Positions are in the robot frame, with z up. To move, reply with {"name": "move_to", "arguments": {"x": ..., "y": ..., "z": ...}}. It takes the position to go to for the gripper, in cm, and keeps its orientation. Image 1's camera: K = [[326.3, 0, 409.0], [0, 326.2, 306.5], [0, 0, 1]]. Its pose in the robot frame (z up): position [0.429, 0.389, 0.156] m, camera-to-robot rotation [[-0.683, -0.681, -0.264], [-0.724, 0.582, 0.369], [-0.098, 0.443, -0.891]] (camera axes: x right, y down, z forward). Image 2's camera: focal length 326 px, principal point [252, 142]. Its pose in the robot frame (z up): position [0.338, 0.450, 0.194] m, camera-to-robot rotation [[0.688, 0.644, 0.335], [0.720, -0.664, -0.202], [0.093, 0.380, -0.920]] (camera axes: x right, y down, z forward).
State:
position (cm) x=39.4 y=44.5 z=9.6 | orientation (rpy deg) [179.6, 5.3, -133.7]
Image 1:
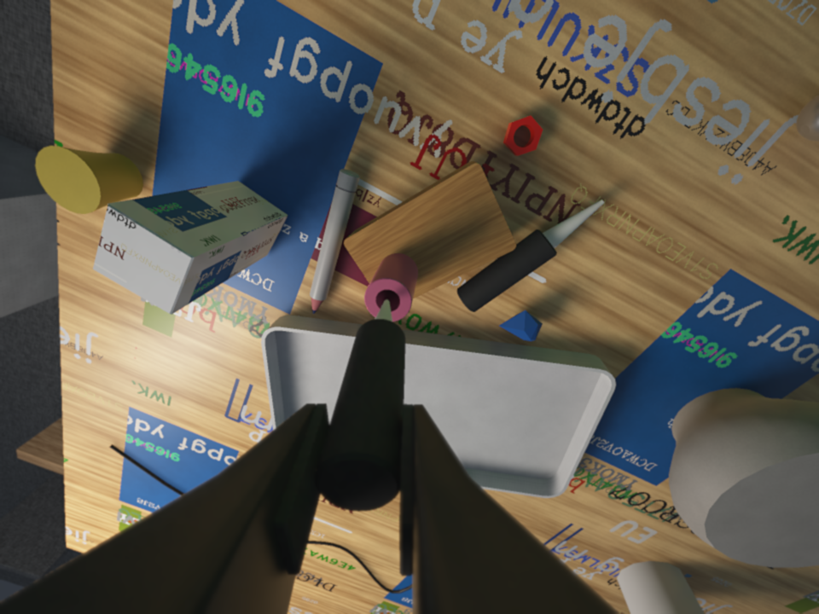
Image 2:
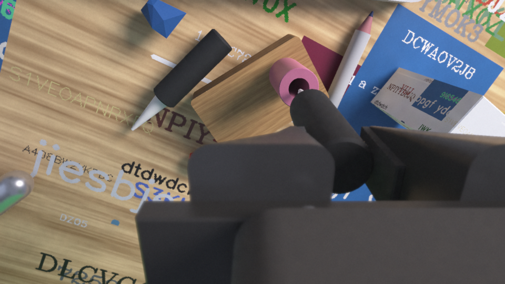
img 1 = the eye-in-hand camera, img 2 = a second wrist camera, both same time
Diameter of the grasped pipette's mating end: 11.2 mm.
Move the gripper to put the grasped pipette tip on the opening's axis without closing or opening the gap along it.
{"name": "move_to", "arguments": {"x": 39.3, "y": 44.5, "z": 9.6}}

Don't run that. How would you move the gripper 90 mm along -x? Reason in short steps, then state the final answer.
Now at x=39.4 y=44.5 z=9.6
Move by x=-9.0 y=0.0 z=0.0
x: 39.4 - 9.0 = 30.4
y: 44.5 + 0.0 = 44.5
z: 9.6 + 0.0 = 9.6
=> {"name": "move_to", "arguments": {"x": 30.4, "y": 44.5, "z": 9.6}}
